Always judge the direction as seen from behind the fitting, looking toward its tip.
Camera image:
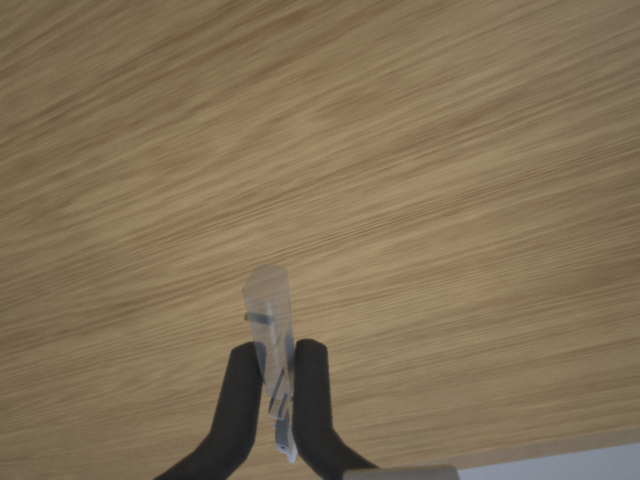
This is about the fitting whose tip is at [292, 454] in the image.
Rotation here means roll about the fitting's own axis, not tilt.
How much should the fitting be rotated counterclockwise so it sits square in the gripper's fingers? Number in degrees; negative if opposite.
16

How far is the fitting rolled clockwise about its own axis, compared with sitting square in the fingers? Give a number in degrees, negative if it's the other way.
16
